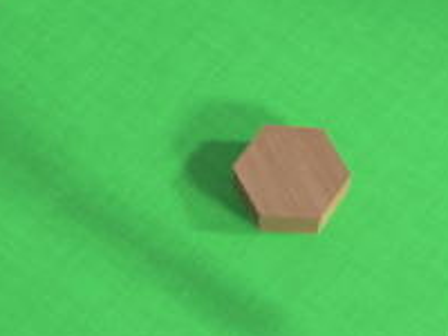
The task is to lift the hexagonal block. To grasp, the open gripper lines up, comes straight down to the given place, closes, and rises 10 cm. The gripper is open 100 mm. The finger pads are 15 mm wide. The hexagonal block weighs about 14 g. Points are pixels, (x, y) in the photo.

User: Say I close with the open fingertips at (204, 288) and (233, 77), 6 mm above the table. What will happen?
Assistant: It slips out as the fingers close.
